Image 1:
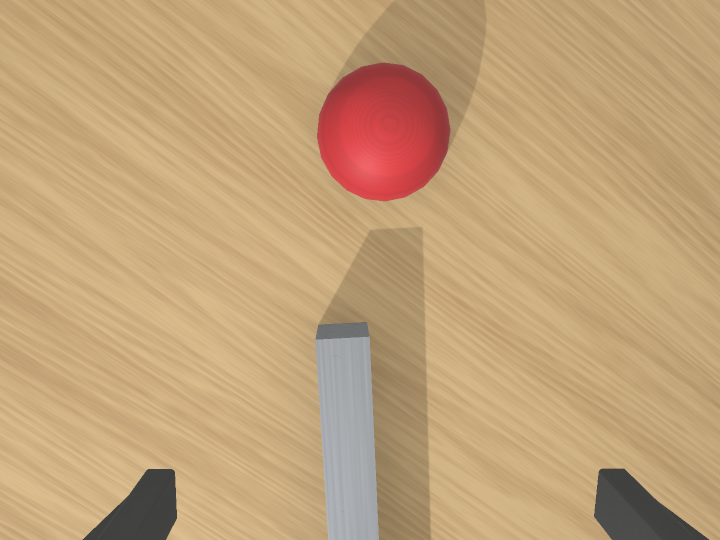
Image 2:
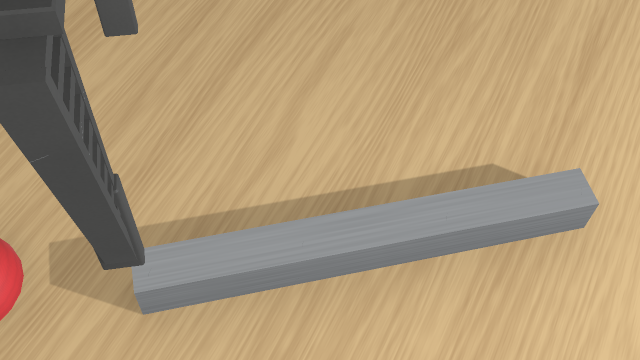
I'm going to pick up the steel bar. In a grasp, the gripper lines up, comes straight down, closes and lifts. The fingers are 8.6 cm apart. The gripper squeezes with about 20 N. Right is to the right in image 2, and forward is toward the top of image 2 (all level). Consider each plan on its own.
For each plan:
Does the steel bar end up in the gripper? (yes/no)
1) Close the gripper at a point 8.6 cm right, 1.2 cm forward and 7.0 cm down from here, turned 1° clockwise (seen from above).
no
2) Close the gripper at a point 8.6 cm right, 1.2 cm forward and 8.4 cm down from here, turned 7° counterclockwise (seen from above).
yes
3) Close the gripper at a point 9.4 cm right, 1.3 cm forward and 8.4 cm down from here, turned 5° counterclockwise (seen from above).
yes
